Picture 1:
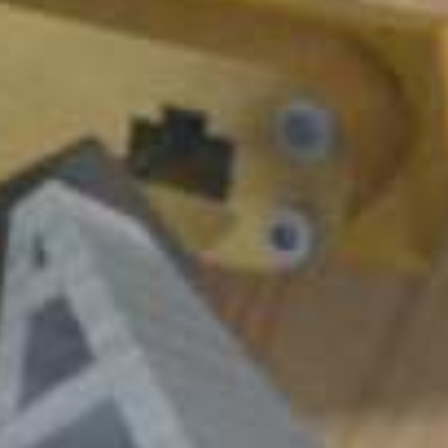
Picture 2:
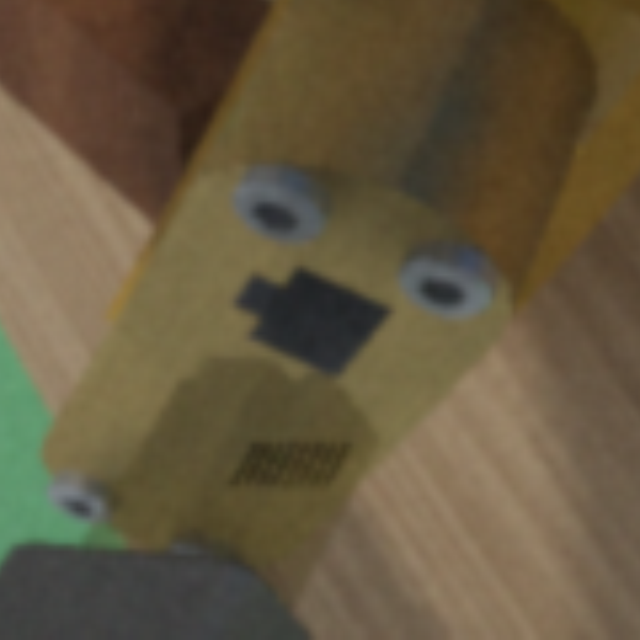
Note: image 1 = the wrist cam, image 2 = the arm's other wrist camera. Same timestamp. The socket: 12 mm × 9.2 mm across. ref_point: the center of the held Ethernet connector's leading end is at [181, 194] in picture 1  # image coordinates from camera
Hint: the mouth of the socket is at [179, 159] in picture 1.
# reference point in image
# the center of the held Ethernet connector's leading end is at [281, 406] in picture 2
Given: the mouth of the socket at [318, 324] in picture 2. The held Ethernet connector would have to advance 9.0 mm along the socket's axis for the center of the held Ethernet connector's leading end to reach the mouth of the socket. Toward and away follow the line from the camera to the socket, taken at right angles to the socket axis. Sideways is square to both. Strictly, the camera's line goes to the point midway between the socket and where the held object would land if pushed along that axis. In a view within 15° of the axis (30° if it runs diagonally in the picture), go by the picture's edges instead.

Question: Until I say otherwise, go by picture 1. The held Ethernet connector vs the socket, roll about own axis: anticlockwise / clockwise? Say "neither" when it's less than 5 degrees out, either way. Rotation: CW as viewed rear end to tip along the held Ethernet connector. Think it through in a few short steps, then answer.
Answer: Across its tip, its midline runs from [145, 148] to [217, 240]
Matched to the socket, that would run from [127, 180] to [236, 207]
So it's rolled about 42° clockwise
Answer: clockwise
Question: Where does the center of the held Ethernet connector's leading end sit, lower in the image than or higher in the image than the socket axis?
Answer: lower
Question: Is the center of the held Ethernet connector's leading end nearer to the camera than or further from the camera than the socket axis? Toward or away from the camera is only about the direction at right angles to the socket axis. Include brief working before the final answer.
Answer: Picture 1: tip at [181, 194], socket at [179, 159]
Picture 2: tip at [281, 406], socket at [318, 324]
Let g be the gap along the axis, d the offset away from picture 1's camera, and s the offset downward in picture 1
s ≈ 3.1 mm
In picture 1 it looks 1.6 mm out along the axis: 0.52 g + 0.85 d - 0.01 s = 1.6
In picture 2 it looks 5.6 mm out along the axis: 0.88 g + 0.38 d - 0.29 s = 5.6
Solving: g = 8.9 mm, d = -3.5 mm
Answer: nearer
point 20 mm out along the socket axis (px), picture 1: [81, 216]
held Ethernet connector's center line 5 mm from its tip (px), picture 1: [159, 208]
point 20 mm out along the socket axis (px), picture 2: [184, 573]
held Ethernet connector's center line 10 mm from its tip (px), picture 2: [209, 534]
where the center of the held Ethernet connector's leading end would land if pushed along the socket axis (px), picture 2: [338, 294]
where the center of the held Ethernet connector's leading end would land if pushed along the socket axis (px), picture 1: [221, 168]
